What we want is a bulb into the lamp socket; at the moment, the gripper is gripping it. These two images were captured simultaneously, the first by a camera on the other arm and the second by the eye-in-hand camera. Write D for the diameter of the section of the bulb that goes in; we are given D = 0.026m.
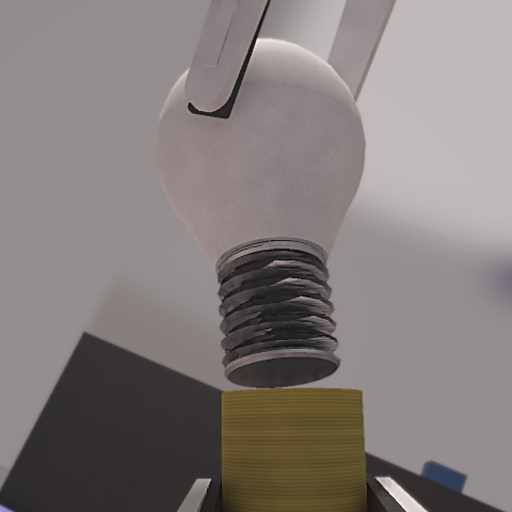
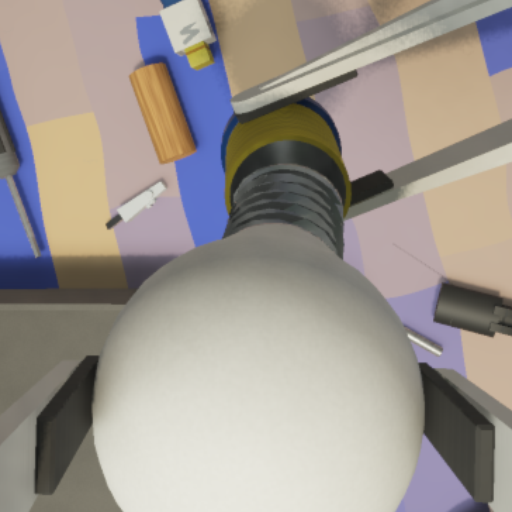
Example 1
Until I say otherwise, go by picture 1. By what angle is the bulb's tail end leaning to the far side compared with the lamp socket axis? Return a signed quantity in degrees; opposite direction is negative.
+10
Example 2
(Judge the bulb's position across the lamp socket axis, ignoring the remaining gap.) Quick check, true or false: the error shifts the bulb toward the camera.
False
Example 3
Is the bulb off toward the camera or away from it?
away
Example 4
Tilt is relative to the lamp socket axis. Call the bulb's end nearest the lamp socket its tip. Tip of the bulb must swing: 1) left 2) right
1
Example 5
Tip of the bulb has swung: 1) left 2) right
2
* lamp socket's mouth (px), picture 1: [291, 392]
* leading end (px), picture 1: [282, 373]
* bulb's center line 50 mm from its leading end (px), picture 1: [262, 178]
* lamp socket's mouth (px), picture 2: [287, 195]
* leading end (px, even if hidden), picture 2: [288, 210]
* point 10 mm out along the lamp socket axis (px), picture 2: [290, 213]
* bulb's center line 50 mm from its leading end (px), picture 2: [262, 366]
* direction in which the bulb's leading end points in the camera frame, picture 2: [0.14, -0.47, 0.87]
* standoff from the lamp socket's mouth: 4 mm
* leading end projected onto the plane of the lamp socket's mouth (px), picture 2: [287, 203]
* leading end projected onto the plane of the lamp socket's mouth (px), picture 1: [282, 392]
